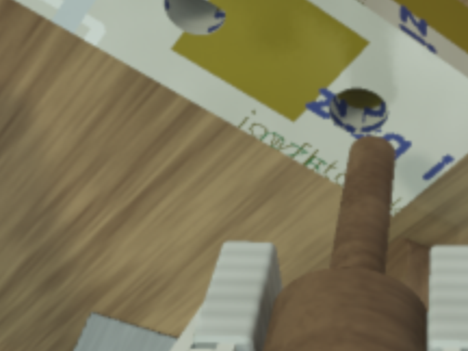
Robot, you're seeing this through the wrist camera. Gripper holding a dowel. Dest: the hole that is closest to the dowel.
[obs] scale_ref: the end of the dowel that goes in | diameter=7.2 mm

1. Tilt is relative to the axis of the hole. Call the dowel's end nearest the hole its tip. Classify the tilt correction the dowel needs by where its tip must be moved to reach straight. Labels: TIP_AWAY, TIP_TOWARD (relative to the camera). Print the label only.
TIP_TOWARD

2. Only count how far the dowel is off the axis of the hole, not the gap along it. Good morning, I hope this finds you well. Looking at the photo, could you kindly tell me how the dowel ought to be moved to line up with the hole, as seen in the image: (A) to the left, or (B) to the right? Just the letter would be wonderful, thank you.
A

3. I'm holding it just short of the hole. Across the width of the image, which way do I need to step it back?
To the left.

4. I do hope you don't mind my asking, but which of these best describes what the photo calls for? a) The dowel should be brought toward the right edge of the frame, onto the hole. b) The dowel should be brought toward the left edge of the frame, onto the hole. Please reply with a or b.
b
